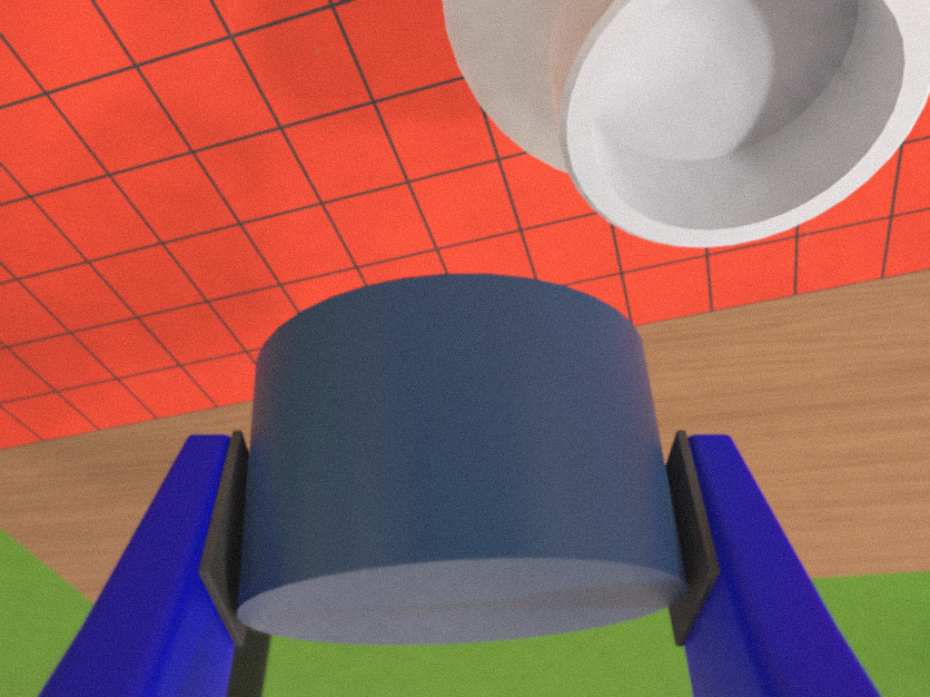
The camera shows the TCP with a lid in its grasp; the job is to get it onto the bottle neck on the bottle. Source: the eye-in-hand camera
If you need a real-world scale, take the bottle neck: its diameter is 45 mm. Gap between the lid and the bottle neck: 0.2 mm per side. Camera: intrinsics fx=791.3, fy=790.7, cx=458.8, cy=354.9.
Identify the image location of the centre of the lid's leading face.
(451, 377)
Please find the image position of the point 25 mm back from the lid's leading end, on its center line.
(461, 569)
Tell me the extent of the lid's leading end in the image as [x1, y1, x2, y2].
[255, 272, 642, 447]
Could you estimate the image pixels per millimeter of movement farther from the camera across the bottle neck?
6.9
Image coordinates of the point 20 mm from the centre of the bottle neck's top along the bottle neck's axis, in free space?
(785, 220)
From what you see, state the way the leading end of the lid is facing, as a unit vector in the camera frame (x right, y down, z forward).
[-0.05, -0.88, 0.46]
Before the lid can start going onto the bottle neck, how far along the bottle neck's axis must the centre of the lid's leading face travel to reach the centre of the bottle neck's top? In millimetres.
20.6 mm
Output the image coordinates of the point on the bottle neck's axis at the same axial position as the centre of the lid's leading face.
(787, 224)
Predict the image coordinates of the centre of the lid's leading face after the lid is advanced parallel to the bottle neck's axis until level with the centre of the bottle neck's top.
(451, 269)
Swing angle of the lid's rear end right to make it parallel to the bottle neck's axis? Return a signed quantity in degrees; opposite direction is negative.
0
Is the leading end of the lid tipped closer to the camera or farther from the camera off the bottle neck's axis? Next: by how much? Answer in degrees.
closer, 13°
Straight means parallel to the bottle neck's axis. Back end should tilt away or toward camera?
toward
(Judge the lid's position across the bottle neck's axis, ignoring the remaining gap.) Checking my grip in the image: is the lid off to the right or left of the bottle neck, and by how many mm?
Left, 41.3 mm
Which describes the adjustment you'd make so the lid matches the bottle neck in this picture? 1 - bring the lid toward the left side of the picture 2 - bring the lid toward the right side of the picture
2
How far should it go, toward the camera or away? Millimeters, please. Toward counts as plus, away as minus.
+16.6 mm
